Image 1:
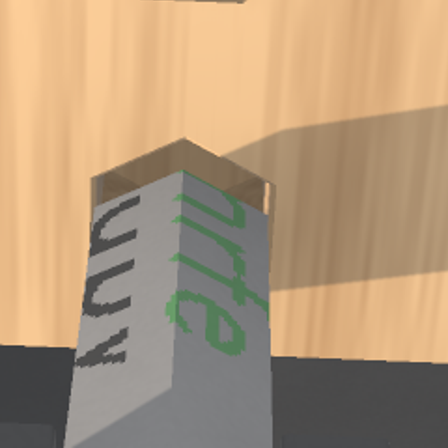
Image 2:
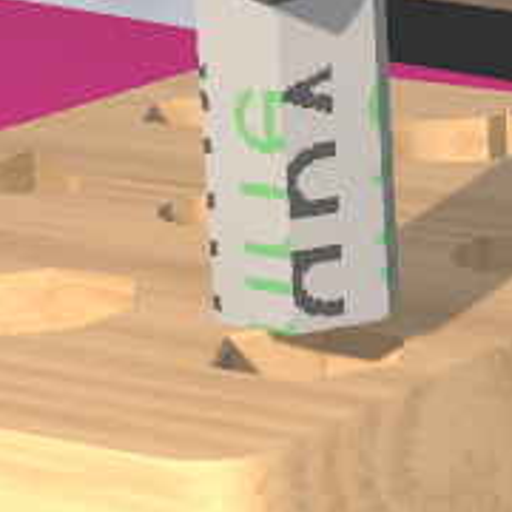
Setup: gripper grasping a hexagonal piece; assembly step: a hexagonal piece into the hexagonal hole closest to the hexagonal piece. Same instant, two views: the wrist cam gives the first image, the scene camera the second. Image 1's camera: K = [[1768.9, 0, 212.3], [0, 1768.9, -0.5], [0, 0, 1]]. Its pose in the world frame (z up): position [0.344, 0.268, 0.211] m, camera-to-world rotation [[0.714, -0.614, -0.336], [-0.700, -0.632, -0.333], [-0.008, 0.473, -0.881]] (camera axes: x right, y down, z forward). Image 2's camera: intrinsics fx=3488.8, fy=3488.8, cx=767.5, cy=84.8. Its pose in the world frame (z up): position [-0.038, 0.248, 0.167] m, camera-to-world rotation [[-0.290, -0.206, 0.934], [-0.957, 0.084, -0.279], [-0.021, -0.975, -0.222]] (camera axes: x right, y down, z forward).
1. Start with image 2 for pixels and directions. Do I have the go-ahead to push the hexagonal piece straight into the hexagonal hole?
Yes. It's lined up and straight, so push it straight in.
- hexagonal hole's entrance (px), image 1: (181, 225)
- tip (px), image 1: (179, 251)
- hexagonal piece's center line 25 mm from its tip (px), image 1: (169, 437)
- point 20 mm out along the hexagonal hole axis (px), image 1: (176, 363)
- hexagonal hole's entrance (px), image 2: (311, 348)
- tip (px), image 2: (308, 305)
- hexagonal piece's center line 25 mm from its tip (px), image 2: (293, 41)
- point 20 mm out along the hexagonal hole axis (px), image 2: (300, 139)
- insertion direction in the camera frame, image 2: [0.02, 0.97, 0.22]
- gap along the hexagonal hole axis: 4.2 mm
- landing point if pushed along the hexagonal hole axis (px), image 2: (310, 348)
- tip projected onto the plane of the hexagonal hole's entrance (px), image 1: (180, 225)

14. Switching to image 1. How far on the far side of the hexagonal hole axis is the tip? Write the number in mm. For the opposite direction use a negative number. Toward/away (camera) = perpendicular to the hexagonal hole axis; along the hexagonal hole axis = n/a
0.0
